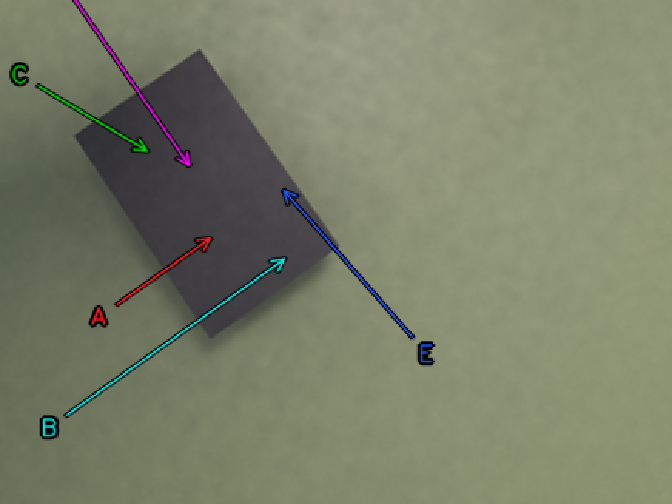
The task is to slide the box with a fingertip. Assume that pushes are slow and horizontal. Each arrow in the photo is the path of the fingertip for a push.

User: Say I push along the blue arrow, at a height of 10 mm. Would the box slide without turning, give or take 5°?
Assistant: No.
